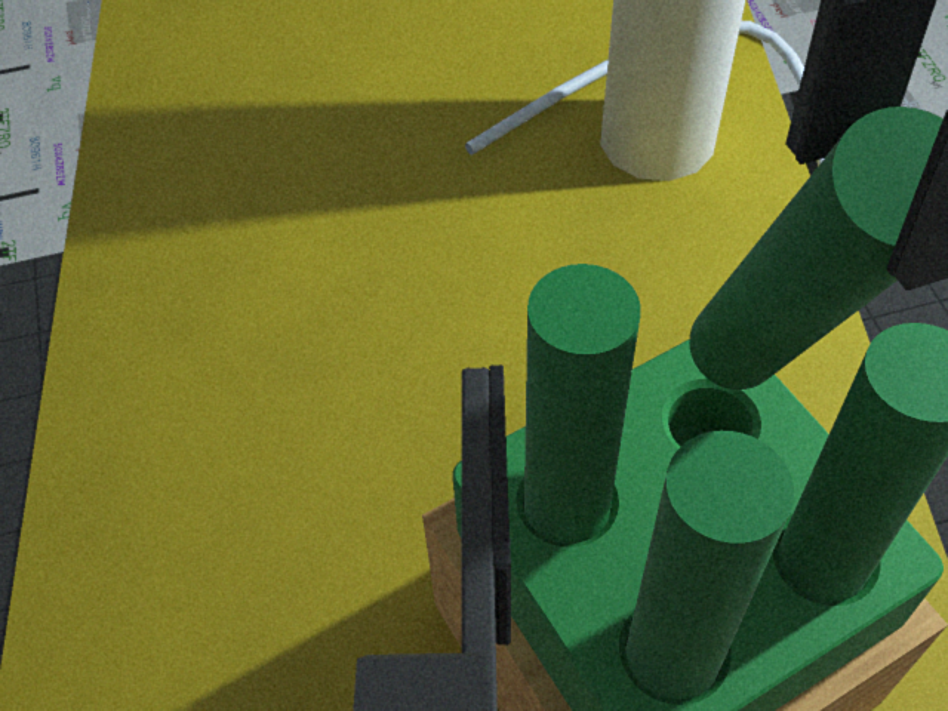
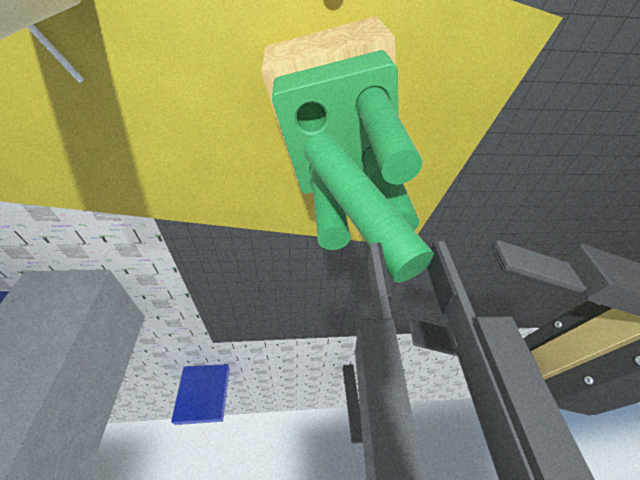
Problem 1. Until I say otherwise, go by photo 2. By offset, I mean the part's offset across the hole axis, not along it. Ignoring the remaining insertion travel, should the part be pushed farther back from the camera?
No.
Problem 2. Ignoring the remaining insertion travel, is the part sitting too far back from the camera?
Yes.
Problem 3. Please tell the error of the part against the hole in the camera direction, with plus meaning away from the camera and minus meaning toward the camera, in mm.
+2 mm
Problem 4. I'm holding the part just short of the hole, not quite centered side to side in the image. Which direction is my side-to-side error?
Rightward.
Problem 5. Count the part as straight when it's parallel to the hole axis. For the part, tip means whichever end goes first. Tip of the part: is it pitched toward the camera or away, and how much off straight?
Toward, 7°
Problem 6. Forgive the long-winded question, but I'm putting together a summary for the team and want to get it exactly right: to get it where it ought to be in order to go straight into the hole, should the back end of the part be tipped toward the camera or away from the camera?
Toward
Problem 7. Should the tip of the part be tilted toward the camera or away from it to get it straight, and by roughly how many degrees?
Away from the camera, 7°
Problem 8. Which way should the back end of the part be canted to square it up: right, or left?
It should be canted left.
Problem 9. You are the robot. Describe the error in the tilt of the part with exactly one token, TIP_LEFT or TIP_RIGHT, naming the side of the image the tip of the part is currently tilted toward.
TIP_LEFT
